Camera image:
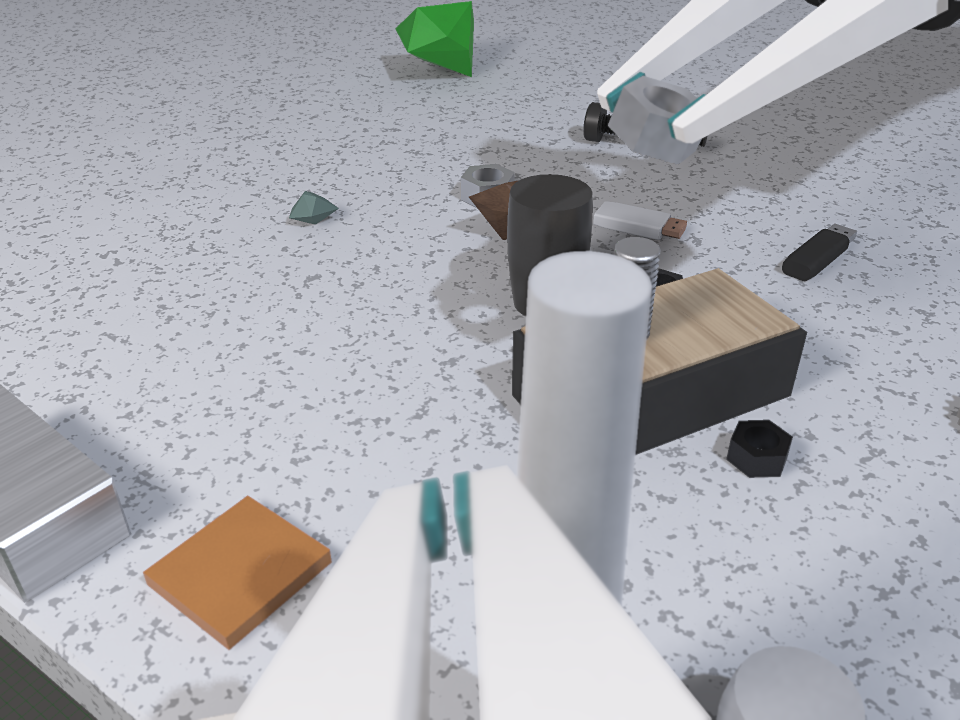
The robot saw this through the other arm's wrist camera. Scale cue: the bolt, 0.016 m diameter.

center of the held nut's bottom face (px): x=651, y=139
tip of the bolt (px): x=637, y=247
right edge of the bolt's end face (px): x=659, y=249
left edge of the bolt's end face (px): x=616, y=245
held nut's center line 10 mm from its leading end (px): x=664, y=110
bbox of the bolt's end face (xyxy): [616, 236, 659, 257]
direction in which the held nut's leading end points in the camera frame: [-0.27, 0.71, 0.65]
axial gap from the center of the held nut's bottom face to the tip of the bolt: 38.4 mm
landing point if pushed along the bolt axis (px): x=639, y=246
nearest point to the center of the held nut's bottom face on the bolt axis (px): x=649, y=139
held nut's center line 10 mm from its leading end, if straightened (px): x=655, y=108

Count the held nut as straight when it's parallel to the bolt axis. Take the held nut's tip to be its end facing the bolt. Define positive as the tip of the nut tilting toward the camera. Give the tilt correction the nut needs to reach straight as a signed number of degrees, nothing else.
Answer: 3

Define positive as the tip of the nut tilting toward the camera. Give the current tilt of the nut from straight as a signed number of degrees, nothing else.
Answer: -3

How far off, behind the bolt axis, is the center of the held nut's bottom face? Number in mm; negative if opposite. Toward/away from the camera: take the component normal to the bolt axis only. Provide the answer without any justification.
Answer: 0.9

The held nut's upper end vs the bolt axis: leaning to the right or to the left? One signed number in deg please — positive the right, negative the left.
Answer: 17
